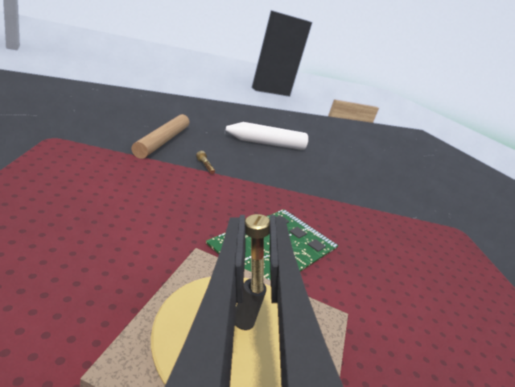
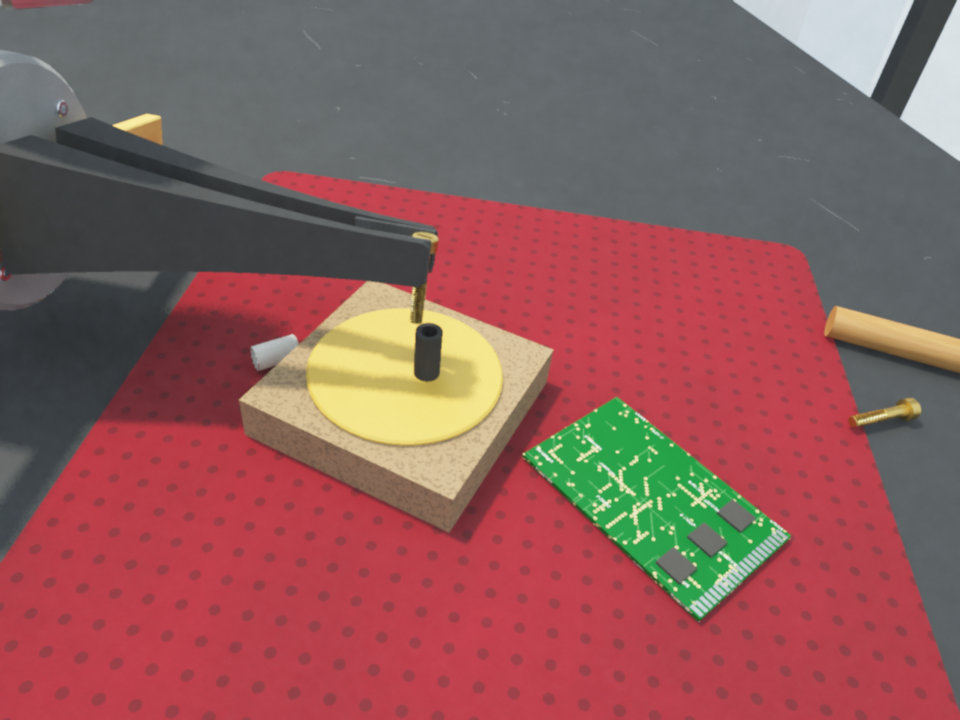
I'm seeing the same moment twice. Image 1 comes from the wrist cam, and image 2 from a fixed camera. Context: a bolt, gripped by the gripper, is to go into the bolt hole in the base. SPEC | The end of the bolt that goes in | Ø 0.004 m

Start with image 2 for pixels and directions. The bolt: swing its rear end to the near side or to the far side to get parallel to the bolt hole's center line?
near side
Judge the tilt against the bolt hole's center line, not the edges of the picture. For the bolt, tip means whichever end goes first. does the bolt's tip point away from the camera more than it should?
no
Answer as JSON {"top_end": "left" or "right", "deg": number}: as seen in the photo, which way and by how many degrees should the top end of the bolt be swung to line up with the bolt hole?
{"top_end": "left", "deg": 3}
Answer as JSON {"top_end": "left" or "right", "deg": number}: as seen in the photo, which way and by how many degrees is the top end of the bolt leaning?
{"top_end": "right", "deg": 3}
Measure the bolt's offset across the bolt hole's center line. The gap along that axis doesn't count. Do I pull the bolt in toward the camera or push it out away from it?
Pull it in toward the camera, 1 mm.
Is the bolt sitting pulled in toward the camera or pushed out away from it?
Pushed out away from the camera, 1 mm.
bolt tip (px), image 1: (257, 289)
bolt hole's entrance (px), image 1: (255, 286)
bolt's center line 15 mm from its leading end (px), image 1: (257, 251)
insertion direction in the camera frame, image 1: [-0.25, 0.85, 0.46]
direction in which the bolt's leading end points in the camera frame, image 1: [0.00, 0.88, 0.47]
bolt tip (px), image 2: (416, 321)
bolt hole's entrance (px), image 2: (429, 331)
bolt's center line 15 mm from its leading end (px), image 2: (421, 274)
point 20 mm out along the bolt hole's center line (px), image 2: (432, 276)
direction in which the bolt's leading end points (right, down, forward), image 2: [-0.13, 0.88, 0.46]
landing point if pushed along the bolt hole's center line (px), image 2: (415, 329)
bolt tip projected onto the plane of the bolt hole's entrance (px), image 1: (255, 295)
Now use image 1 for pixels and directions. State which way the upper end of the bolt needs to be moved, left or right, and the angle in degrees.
Right, 15 degrees
